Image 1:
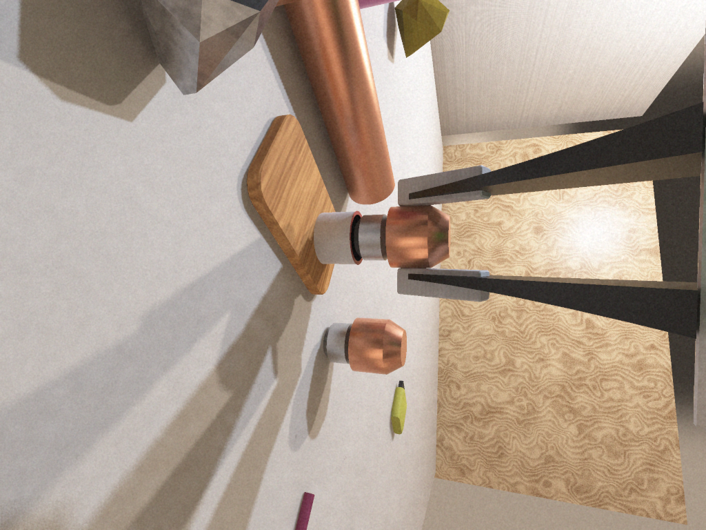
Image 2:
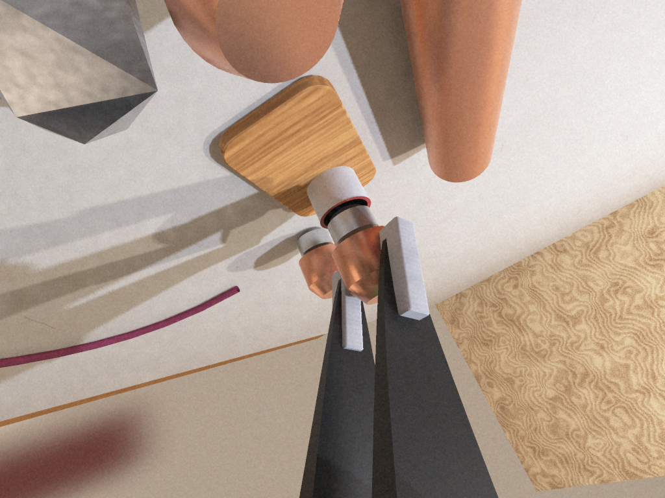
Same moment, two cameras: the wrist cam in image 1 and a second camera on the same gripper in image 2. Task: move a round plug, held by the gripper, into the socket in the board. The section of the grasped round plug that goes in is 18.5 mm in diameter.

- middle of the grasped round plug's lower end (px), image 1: (358, 237)
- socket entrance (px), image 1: (358, 237)
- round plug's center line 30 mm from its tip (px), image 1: (433, 236)
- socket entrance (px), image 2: (345, 213)
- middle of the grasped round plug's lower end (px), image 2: (346, 213)
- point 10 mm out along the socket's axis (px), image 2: (356, 234)
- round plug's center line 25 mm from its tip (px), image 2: (373, 268)
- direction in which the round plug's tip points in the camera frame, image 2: [-0.39, -0.85, 0.35]
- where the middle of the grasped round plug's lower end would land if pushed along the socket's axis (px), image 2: (346, 213)
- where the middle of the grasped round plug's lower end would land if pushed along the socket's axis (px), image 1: (358, 237)
